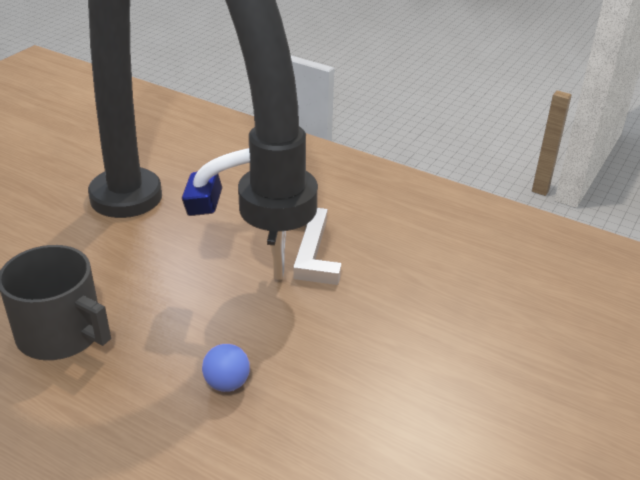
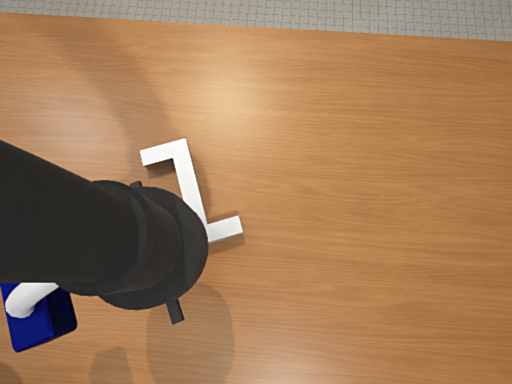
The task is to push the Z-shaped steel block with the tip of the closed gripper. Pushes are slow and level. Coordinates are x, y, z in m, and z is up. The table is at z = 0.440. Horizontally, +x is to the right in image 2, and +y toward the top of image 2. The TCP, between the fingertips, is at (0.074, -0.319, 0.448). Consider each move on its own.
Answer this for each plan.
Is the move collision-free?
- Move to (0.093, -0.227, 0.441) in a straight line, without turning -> No
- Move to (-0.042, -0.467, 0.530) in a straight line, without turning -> Yes
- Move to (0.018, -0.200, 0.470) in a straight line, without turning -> Yes
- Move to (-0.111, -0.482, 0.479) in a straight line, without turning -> No
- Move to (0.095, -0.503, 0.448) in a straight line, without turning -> No
